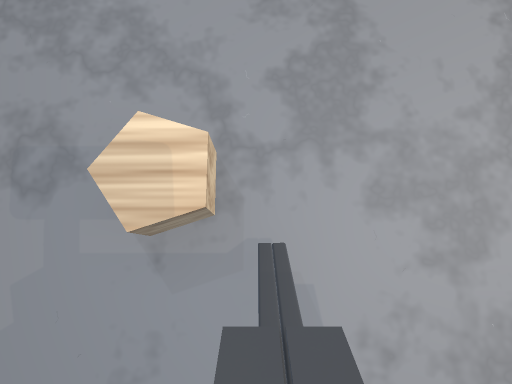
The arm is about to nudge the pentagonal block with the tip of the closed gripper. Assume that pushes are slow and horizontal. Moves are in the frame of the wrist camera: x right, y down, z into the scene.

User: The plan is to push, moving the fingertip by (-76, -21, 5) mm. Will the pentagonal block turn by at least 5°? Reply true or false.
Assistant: true

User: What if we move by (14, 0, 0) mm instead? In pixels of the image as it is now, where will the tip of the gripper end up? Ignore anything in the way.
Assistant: (299, 252)
